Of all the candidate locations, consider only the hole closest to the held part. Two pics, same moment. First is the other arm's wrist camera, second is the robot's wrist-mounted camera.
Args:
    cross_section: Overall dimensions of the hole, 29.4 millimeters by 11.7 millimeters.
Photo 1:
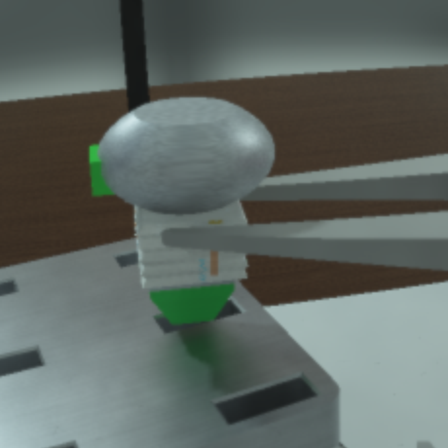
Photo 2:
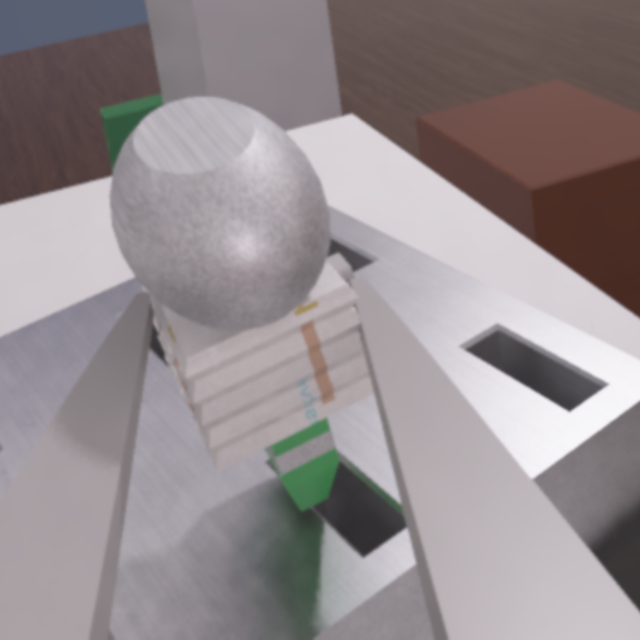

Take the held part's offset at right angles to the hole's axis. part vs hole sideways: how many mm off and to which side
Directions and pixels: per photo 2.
7.0 mm, left
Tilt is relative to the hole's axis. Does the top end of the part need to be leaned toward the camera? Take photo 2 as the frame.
No
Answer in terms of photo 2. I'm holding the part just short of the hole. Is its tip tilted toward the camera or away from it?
Away from the camera.
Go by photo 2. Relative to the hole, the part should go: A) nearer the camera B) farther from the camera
A
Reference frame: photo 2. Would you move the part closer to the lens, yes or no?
Yes
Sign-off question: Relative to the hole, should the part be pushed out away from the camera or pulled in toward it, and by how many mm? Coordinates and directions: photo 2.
In toward the camera, 1.1 mm
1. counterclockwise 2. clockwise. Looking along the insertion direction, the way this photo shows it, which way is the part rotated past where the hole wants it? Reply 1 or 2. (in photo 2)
2
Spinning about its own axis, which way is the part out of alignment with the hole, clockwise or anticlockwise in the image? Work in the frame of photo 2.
It's out clockwise.
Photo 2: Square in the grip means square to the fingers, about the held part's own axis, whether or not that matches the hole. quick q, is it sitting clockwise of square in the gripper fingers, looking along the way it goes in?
no
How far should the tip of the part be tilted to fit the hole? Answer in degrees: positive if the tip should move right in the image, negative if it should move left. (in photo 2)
-6.5°
